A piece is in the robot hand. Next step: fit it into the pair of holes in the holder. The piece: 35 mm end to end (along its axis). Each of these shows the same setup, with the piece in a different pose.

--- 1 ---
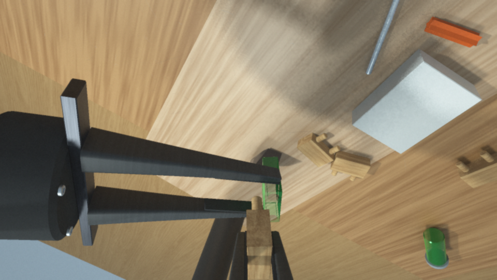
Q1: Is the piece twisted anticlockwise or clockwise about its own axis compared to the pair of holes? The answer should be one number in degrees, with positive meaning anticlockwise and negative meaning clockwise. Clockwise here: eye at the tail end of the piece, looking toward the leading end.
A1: 0

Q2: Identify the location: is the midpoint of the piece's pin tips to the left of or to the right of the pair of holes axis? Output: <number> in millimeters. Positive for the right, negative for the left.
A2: -10.2

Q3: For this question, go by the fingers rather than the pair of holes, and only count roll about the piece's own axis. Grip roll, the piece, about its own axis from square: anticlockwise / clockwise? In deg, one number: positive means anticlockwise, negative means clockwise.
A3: 0

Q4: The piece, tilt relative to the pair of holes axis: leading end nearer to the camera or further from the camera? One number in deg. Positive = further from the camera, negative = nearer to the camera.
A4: 0

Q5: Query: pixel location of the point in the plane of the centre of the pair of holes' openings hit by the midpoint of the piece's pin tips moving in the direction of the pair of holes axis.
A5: (256, 208)

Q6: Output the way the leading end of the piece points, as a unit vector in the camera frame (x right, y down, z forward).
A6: [-0.02, -0.67, 0.74]

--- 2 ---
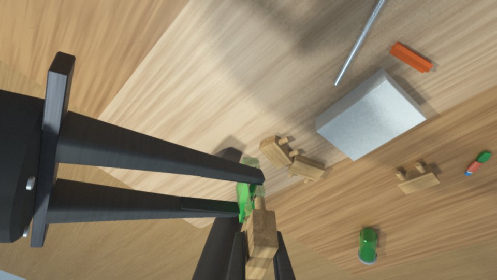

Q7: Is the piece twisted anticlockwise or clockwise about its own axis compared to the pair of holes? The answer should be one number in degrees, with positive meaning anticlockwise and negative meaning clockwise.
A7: 0

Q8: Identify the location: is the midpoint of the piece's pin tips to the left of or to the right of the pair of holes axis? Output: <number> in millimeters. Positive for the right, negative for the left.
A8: 2.4

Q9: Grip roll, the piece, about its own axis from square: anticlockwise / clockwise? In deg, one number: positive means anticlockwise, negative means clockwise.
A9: -12

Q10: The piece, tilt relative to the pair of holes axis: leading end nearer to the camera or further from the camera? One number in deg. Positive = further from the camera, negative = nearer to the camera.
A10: 2

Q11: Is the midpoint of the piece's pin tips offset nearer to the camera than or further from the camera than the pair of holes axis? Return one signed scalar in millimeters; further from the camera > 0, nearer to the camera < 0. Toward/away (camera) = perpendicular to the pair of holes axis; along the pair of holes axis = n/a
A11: 0.7

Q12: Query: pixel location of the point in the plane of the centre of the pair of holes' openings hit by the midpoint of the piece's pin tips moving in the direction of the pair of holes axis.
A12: (255, 208)

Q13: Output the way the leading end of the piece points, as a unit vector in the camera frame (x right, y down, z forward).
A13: [-0.02, -0.67, 0.74]

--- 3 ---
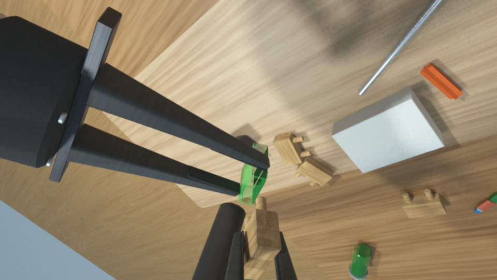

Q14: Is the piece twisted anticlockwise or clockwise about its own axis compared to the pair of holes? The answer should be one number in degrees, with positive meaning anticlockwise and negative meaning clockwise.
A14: 0

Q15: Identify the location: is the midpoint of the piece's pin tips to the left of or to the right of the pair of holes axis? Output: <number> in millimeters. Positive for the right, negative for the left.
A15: 2.8

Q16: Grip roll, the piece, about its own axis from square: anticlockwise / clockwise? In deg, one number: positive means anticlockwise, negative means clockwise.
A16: -18

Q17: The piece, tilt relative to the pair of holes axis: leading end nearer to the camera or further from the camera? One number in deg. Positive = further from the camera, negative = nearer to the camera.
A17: 2

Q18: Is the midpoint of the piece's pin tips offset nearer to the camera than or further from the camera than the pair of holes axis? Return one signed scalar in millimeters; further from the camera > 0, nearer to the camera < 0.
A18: 1.0

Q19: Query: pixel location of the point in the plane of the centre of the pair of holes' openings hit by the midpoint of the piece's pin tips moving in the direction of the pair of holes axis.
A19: (256, 192)

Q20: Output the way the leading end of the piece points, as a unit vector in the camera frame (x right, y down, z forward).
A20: [-0.02, -0.67, 0.74]

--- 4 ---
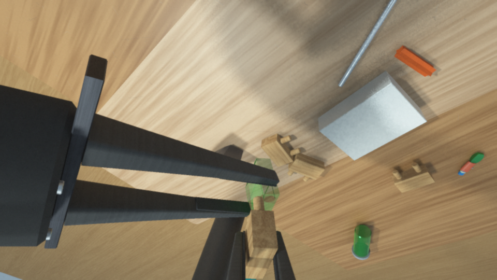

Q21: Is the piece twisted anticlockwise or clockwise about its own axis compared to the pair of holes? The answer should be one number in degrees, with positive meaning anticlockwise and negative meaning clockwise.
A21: 4

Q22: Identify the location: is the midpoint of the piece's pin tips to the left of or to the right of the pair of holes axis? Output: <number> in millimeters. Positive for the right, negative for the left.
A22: -6.2

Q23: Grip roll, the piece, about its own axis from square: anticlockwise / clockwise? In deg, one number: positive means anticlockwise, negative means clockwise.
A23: -10

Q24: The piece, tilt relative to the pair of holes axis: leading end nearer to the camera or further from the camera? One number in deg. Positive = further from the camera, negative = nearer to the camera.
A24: 2

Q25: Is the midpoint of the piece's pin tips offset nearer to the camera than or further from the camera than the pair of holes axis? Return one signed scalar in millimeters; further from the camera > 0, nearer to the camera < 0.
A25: -3.6

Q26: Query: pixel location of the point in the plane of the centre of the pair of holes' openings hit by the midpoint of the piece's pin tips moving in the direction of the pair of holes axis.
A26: (254, 208)

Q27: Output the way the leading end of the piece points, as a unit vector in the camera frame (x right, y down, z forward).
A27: [-0.04, -0.69, 0.72]
